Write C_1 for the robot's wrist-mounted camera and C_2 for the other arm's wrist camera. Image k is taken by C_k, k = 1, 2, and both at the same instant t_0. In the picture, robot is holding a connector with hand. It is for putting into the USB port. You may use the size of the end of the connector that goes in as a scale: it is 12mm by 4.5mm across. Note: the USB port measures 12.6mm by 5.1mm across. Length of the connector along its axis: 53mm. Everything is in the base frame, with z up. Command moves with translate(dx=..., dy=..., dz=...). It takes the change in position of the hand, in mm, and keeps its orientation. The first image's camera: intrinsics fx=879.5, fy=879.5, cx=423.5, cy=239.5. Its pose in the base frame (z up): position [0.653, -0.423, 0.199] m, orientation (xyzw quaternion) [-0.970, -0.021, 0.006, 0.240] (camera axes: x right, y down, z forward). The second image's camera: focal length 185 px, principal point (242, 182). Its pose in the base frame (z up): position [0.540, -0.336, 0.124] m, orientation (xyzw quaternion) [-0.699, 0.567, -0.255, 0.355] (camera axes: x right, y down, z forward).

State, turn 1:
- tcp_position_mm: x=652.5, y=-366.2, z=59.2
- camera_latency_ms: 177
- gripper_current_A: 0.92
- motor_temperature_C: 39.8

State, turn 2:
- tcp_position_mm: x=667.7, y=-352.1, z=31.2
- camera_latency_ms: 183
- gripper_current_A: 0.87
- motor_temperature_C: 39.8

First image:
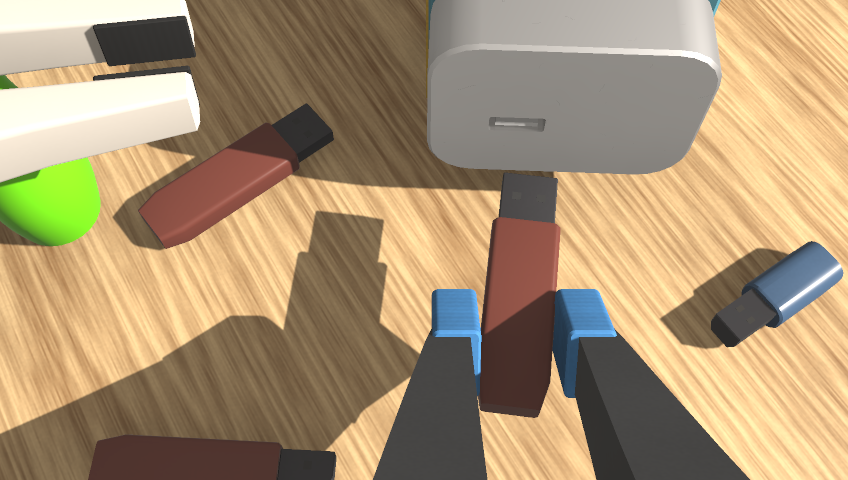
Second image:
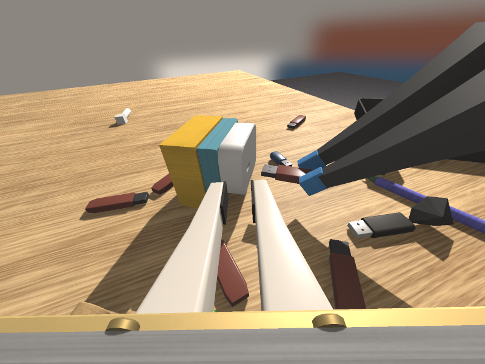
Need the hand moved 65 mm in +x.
translate(dx=65.0, dy=0.0, dz=0.0)
